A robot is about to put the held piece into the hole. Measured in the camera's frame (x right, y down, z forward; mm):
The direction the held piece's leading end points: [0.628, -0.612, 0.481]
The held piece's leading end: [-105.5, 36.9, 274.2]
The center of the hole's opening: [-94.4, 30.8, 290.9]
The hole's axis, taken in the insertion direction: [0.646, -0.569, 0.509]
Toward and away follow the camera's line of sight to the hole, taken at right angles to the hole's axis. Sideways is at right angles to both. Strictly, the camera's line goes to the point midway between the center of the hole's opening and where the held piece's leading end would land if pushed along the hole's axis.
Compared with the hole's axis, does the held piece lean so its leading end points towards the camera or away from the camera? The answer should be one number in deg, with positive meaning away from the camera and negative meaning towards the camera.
-1.4
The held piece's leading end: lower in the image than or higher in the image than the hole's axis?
Higher
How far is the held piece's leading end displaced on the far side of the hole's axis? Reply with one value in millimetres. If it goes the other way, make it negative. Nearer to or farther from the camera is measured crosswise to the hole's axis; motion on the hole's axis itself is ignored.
-7.7
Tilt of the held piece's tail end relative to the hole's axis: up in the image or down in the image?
Down
